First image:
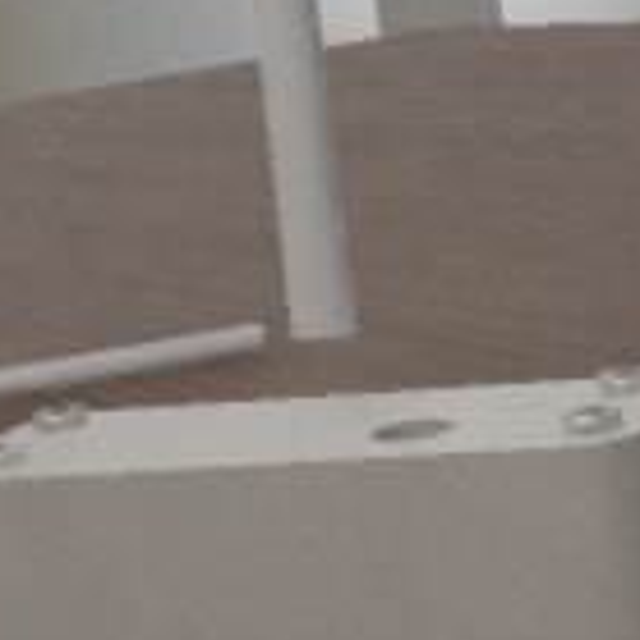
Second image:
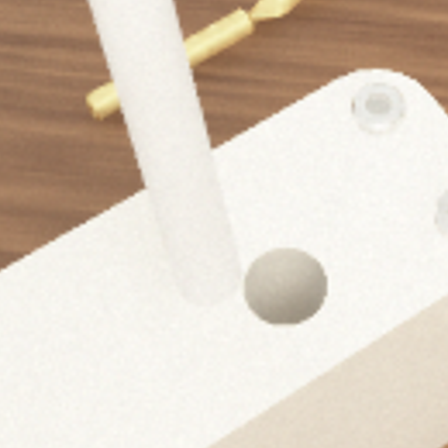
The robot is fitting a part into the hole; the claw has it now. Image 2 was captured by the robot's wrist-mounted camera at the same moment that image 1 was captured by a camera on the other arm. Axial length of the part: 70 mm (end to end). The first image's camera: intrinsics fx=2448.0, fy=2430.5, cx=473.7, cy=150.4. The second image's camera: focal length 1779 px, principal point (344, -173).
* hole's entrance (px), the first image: (412, 430)
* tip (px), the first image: (325, 339)
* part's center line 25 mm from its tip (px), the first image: (293, 71)
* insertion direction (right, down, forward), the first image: [0.13, 0.98, 0.12]
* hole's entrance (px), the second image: (285, 286)
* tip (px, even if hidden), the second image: (209, 279)
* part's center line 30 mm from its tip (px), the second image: (149, 65)
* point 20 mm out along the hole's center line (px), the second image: (279, 179)
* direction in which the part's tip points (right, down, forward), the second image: [0.10, 0.72, 0.69]
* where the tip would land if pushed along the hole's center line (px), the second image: (215, 324)
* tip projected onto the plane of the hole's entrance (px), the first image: (338, 434)
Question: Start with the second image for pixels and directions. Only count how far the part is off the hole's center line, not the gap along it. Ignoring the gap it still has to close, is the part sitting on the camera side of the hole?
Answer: Yes
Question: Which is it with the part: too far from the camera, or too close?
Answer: Too close to the camera, 3.0 mm.
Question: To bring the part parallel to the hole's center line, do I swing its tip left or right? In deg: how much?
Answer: left, 5.1°
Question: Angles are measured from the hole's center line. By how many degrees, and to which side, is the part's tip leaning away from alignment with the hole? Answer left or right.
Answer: 5.1 degrees, right
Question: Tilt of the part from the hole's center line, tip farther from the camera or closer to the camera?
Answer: closer
